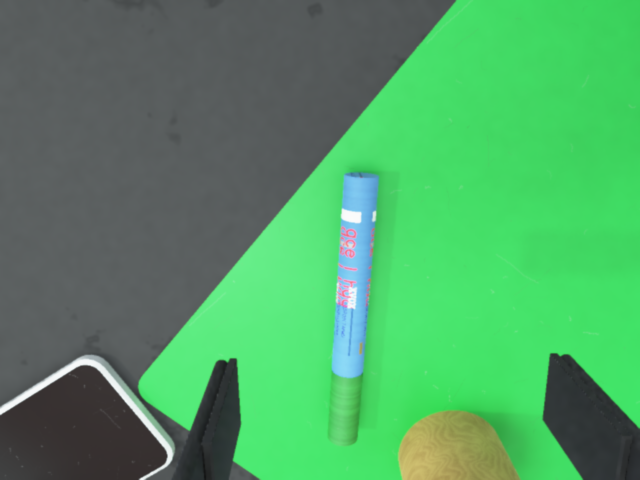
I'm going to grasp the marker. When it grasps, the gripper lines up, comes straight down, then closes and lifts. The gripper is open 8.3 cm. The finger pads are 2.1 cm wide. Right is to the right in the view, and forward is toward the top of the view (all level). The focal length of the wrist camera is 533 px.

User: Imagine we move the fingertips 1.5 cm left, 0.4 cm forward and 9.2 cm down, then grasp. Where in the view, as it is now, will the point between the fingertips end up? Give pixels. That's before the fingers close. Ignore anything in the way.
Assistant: (330, 265)

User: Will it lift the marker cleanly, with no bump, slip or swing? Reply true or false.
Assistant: false
